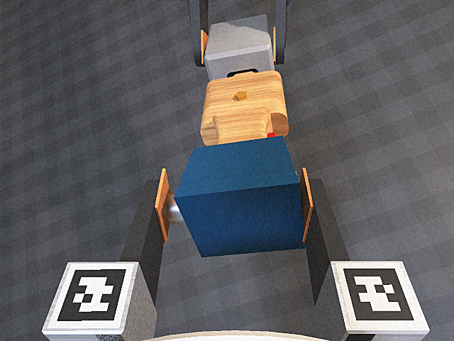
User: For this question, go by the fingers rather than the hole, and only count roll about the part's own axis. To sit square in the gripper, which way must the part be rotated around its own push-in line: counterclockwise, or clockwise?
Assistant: It must be rotated clockwise, by 11 degrees.
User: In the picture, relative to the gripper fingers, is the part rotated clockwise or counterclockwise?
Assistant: It's rotated counterclockwise.
